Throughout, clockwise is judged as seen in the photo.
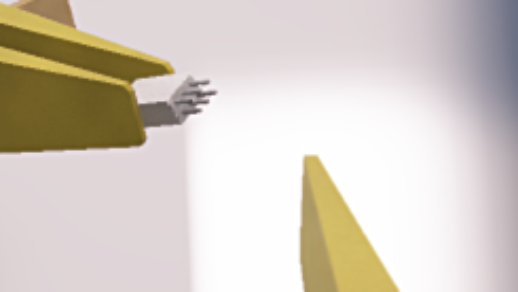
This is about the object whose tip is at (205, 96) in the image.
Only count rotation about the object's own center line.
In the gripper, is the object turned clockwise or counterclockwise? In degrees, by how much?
Counterclockwise, 19°
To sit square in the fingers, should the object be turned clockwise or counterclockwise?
Clockwise
